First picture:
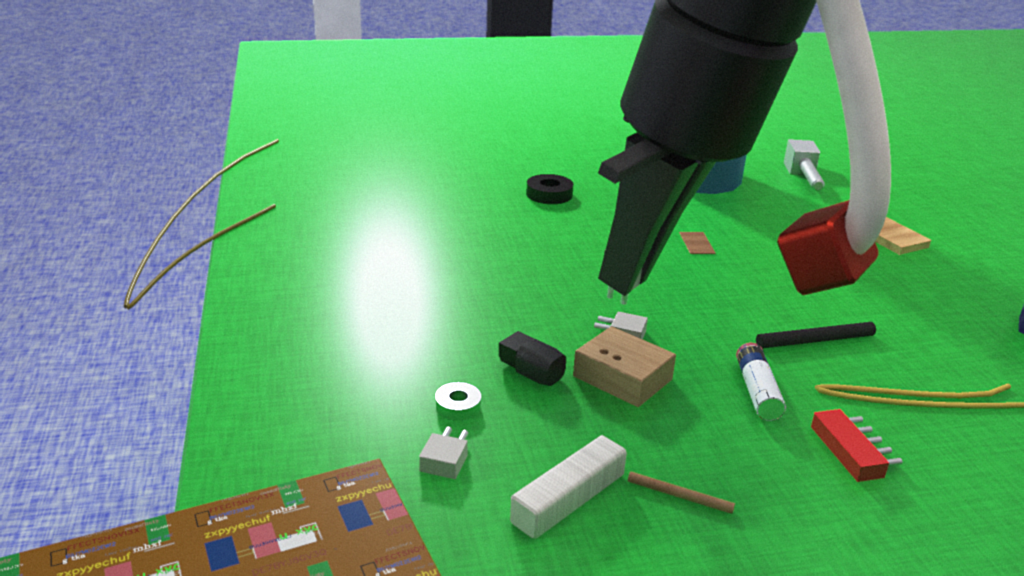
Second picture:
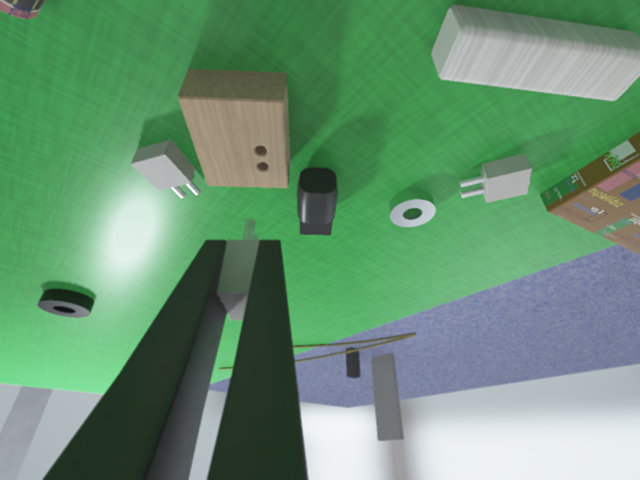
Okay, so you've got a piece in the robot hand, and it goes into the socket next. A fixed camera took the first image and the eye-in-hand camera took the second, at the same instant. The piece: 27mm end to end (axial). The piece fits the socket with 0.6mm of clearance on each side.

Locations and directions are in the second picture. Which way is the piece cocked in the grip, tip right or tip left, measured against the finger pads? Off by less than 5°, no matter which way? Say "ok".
ok
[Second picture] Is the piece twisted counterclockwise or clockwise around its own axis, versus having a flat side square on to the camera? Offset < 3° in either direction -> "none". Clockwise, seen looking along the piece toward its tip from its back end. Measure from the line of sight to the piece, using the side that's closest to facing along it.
Counterclockwise
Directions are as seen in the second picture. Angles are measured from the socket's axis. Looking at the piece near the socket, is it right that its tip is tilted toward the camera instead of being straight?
No
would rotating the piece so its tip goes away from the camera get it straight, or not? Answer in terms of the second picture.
no
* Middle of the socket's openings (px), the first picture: [610, 354]
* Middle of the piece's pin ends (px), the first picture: [616, 299]
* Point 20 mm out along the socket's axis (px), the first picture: [614, 321]
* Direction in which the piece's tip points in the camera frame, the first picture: [-0.08, 0.85, 0.52]
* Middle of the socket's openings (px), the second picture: [261, 159]
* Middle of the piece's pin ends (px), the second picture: [252, 229]
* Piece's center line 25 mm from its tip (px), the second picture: [241, 300]
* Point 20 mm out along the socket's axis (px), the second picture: [256, 200]
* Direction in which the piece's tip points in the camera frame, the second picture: [0.00, -0.80, 0.60]
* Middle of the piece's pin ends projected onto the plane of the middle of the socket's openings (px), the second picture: [262, 159]
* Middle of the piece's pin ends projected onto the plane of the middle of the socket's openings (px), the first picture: [610, 354]
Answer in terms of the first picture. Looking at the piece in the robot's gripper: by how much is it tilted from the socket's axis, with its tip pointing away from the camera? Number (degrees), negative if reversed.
2
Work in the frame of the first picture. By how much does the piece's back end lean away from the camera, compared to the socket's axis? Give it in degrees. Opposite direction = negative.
-2
